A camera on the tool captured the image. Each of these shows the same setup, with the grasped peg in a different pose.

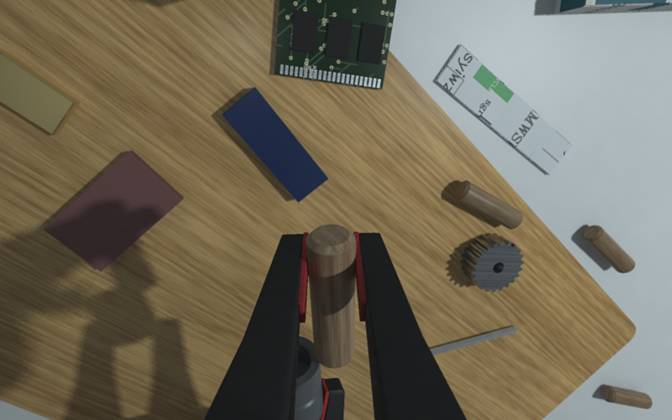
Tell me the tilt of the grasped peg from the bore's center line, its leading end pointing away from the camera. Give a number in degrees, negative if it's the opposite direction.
0.0

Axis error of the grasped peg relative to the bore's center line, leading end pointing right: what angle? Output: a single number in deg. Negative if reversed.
0.0
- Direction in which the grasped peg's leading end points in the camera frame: [0.02, 0.86, 0.52]

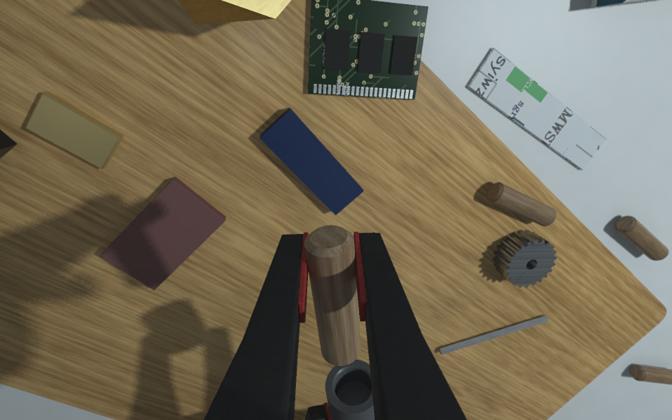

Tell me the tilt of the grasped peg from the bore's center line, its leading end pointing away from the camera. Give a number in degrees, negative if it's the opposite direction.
-2.5

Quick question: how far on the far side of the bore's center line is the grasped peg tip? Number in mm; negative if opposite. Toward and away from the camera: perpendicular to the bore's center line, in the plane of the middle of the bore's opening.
2

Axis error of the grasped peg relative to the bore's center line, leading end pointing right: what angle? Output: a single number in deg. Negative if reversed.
-0.4
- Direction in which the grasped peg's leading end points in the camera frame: [0.08, 0.84, 0.54]

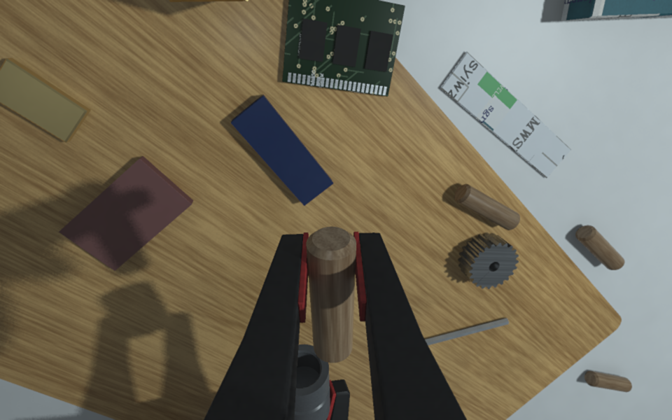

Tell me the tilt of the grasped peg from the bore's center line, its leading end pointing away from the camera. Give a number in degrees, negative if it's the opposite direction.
0.0

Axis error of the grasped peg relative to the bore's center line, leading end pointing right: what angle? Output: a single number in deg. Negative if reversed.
0.0
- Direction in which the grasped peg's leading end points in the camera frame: [0.01, 0.82, 0.58]
